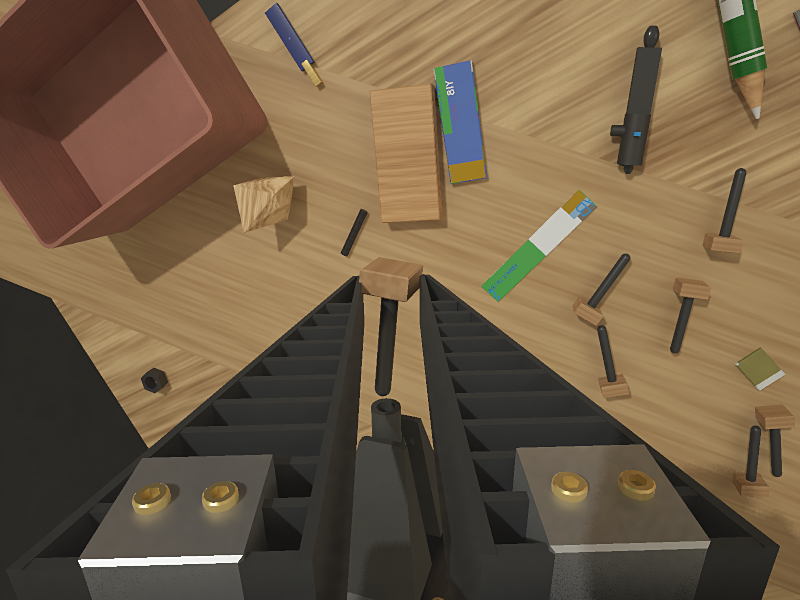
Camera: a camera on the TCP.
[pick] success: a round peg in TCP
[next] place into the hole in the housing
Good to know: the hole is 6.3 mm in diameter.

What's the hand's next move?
Tilt the round peg's back end 6° left, pivoting on its tip. Shift the round peg 1.1 mm right and 0.9 mm closer to the camera. Then slide it straight in.
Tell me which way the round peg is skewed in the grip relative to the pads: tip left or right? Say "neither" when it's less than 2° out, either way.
left
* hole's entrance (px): [385, 406]
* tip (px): [382, 395]
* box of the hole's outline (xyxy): [376, 401, 395, 412]
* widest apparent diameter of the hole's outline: 19 px
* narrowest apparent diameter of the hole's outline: 11 px
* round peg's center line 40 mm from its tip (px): [391, 281]
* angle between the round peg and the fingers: 91°
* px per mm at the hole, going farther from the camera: 1.7
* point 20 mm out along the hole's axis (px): [384, 353]
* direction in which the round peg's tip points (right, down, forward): [-0.08, 0.93, 0.36]
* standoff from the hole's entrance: 4.0 mm
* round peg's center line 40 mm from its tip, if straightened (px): [378, 283]
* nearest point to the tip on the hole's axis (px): [385, 396]
